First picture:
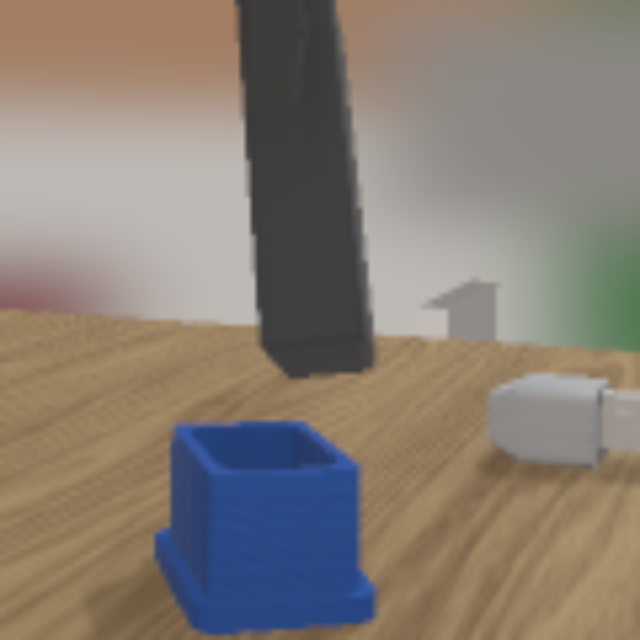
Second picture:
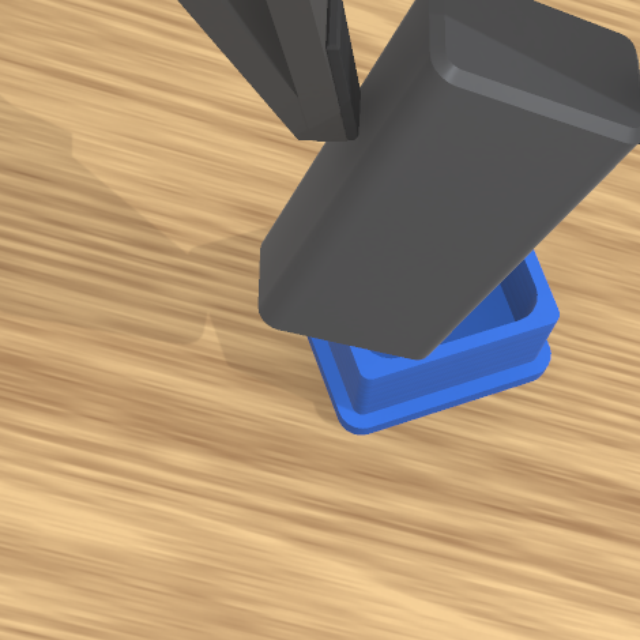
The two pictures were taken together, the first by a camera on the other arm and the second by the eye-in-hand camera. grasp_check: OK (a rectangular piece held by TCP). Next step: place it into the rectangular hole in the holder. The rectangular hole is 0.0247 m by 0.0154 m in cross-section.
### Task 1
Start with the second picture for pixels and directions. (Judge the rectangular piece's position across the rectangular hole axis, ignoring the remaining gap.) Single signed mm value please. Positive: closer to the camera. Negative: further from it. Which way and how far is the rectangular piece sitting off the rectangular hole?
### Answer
11.2
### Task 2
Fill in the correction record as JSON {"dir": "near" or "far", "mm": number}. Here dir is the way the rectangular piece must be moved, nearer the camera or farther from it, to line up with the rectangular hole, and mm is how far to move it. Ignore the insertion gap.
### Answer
{"dir": "far", "mm": 11.2}
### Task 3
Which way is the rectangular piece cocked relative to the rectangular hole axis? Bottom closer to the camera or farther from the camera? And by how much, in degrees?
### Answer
Closer, 11°
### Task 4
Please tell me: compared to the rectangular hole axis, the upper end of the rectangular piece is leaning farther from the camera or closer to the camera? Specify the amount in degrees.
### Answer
Farther, 11°
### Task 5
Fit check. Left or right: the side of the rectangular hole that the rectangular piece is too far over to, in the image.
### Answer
Left
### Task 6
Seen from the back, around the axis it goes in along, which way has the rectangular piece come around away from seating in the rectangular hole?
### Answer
Clockwise
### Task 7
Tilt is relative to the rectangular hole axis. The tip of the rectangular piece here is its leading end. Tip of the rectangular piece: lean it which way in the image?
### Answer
Right
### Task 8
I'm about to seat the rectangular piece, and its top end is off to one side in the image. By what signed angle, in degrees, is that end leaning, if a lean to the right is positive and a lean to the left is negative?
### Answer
17°
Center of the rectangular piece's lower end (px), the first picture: (321, 362)
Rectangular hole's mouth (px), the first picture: (261, 445)
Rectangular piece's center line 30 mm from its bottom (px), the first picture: (301, 127)
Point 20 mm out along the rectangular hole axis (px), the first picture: (263, 290)
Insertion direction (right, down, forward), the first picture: [-0.02, 1.00, -0.06]
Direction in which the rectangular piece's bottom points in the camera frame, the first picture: [0.07, 0.92, -0.40]
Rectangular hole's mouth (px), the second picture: (439, 286)
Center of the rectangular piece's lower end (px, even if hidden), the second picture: (344, 302)
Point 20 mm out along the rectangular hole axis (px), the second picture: (461, 215)
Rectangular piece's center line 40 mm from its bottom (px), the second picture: (510, 95)
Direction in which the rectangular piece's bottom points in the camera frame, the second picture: [-0.47, 0.33, 0.82]
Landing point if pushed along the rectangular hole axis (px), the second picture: (339, 343)
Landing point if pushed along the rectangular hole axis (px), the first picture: (320, 473)
